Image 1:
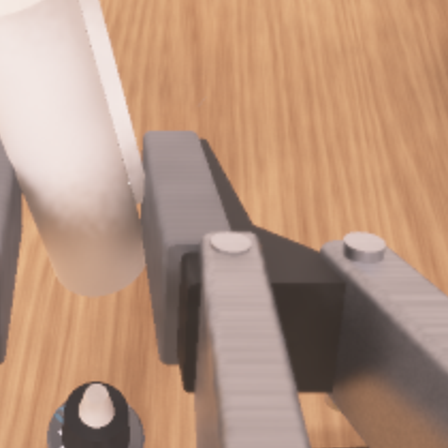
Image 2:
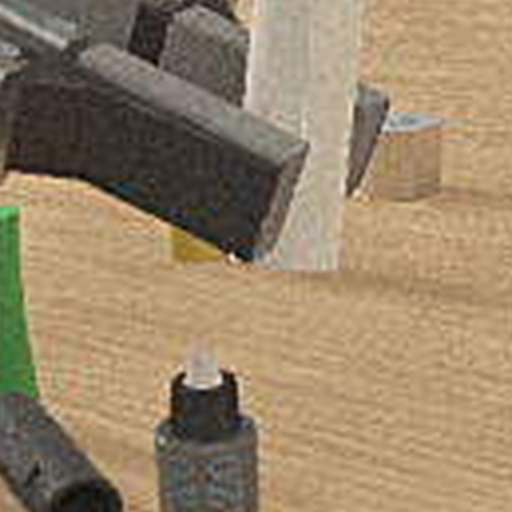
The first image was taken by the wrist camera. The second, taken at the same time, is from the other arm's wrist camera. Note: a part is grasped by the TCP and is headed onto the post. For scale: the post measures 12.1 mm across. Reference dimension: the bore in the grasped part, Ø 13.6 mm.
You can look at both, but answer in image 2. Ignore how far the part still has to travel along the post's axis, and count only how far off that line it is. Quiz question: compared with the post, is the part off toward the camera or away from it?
Toward it
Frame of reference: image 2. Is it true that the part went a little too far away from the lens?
No
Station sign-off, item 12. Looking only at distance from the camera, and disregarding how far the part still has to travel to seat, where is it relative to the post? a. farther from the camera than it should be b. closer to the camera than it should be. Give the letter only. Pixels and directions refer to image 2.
b
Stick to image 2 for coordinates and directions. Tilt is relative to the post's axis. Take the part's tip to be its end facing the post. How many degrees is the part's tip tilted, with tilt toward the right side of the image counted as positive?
-7°
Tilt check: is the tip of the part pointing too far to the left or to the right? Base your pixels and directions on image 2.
left
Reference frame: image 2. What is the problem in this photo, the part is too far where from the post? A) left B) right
B
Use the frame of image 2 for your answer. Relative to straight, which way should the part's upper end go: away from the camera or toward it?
Its upper end should go toward the camera.
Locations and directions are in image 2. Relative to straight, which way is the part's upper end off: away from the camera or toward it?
Its upper end is off away from the camera.
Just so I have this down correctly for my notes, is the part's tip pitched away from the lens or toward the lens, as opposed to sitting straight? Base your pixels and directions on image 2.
Toward
